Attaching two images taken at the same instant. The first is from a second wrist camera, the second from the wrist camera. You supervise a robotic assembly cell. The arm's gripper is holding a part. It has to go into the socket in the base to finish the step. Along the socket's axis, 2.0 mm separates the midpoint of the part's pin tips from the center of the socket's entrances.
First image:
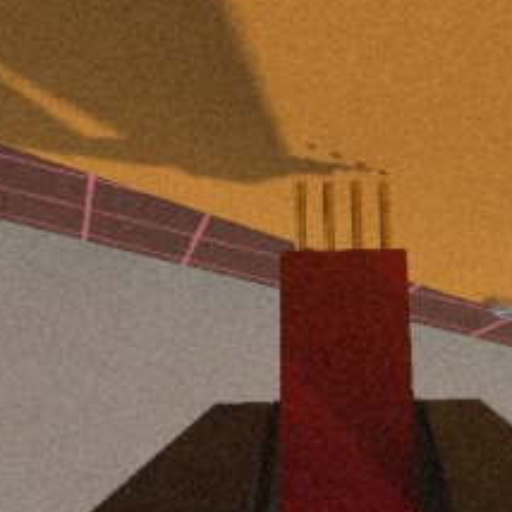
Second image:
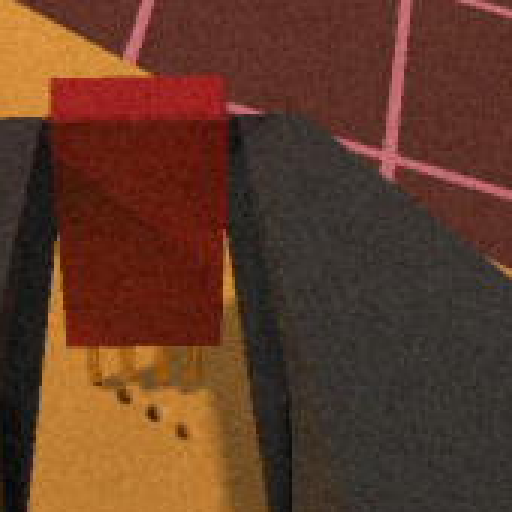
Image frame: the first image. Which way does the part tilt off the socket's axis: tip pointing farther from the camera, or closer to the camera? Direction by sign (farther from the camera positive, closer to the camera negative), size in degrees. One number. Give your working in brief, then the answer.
If it were straight, the part would be seen about 72° from end-on
It's seen about 67° from end-on
Its tail end leans 72 - 67 = 5° closer to the camera, so its tip points farther from the camera
Answer: 5
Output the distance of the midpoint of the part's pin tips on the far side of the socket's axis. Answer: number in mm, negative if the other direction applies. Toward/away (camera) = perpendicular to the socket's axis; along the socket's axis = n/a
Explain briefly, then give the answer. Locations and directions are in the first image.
The first image: tip at [341, 183], socket at [345, 160]
The second image: tip at [144, 377], socket at [140, 403]
Let g be the gap along the axis, d the offset away from the first image's camera, and s the offset to the right in the first image
s ≈ 0.2 mm
In the first image it looks 2.2 mm out along the axis: 0.95 g + 0.33 d = 2.2
In the second image it looks 1.8 mm out along the axis: 0.58 g + 0.79 d - 0.19 s = 1.8
Solving: g = 2.0 mm, d = 0.8 mm
Answer: 0.8
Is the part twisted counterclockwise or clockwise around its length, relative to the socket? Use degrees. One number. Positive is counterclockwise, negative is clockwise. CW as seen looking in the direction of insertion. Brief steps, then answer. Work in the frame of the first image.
Across its tip, its midline runs from [295, 184] to [388, 182]
Matched to the socket, that would run from [300, 175] to [381, 191]
So it's rolled about 29° counterclockwise
Answer: 29
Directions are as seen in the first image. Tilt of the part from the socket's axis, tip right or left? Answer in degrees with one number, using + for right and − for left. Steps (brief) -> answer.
Tip at [341, 183]
20 mm back along its center line: [346, 400]
If it were straight, that would be at [297, 399]
The difference has a component of 48.3 px right
At about 11.67 px/mm, that's 48.3 / 11.67 = 4.1 mm
Its tail end leans asin(4.1 / 20) = 12° that way, so its tip points left
Answer: -12
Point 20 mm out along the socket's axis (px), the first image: [300, 374]
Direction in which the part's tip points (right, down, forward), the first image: [-0.01, -0.90, 0.43]
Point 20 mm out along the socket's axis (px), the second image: [198, 235]
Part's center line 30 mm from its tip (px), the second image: [138, 128]
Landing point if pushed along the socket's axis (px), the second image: [139, 392]
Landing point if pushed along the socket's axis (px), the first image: [346, 163]
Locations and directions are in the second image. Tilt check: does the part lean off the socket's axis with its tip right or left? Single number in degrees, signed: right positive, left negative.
10
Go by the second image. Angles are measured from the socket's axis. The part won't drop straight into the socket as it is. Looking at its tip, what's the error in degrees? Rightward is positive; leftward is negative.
+10°
